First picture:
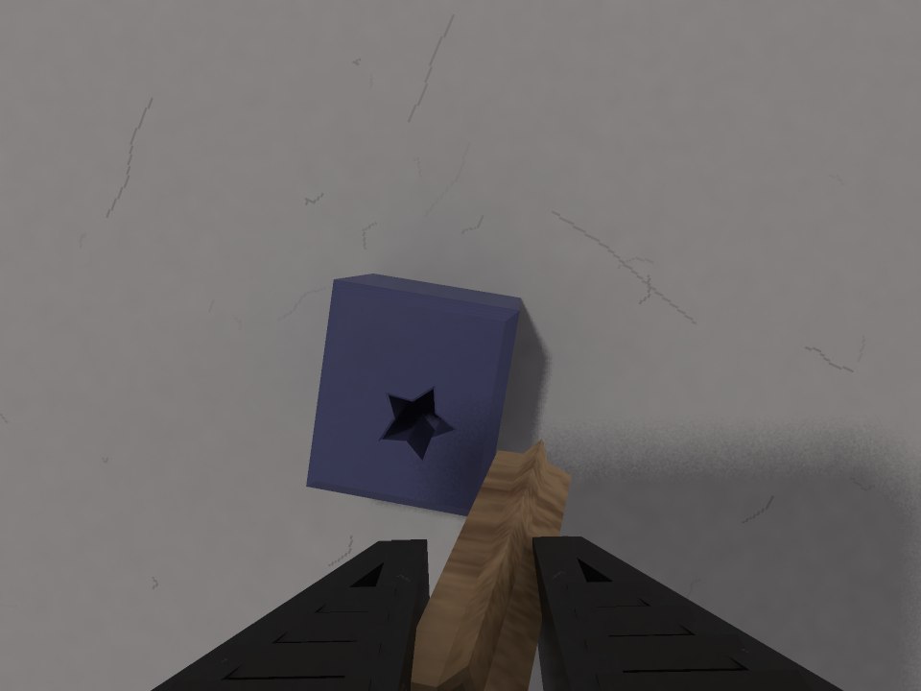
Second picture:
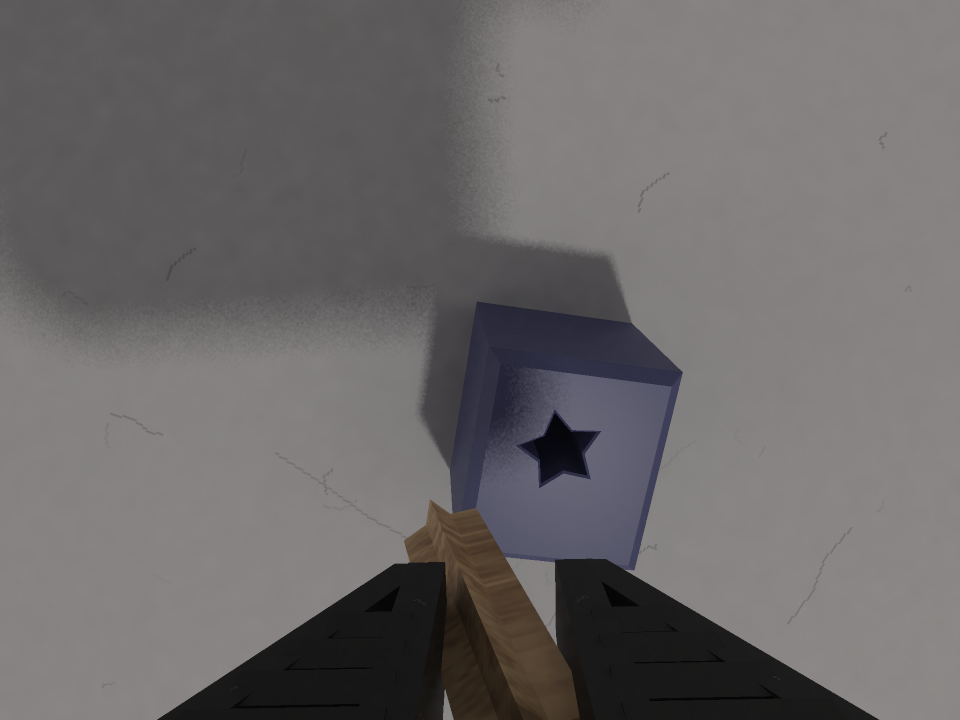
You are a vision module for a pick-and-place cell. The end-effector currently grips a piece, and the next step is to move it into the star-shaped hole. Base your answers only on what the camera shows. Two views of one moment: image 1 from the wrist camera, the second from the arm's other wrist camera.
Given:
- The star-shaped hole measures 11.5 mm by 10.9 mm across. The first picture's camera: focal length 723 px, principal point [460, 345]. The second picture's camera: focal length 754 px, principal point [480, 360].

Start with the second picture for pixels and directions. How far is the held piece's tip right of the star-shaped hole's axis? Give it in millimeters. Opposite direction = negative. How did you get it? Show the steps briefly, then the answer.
Tip at [444, 533], star-shaped hole at [560, 451]
Gap along the axis ≈ 22.8 mm
Pushed straight in, it lands at [441, 453]
Its miss has a component of 116.8 px left
Scale that way ≈ 6.8 px/mm
Offset = 116.8 / 6.8 = 17.2 mm
So: -17.2
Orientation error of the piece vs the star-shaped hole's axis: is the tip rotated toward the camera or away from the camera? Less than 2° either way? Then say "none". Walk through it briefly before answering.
If it were straight, the piece would be seen about 30° from end-on
It's seen about 24° from end-on
Its rear end leans 30 - 24 = 6° toward the camera, so its tip points away from the camera
So: away
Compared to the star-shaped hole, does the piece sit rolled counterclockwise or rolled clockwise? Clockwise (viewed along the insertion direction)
counterclockwise
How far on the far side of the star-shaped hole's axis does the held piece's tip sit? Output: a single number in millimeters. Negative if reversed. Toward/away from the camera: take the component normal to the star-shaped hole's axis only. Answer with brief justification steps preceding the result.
The second picture: tip at [444, 533], star-shaped hole at [560, 451]
The first picture: tip at [531, 471], star-shaped hole at [415, 423]
Let g be the gap along the axis, d the offset away from the second picture's camera, and s the offset to the right in the second picture
s ≈ -17.2 mm
In the second picture it looks 3.9 mm out along the axis: 0.44 g + 0.89 d + 0.16 s = 3.9
In the first picture it looks -2.6 mm out along the axis: 0.28 g - 0.69 d + 0.67 s = -2.6
Solving: g = 22.7 mm, d = -3.7 mm
So: -3.7
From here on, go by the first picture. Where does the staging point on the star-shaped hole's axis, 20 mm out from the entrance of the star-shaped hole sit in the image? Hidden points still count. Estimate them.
[391, 460]
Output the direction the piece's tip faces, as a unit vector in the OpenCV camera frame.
[0.23, -0.26, 0.94]
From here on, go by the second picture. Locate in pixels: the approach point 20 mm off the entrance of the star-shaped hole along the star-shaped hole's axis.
[587, 517]
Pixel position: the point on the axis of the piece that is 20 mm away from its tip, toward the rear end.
[478, 615]
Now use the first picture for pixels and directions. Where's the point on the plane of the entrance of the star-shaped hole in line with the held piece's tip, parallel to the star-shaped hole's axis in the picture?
[530, 426]
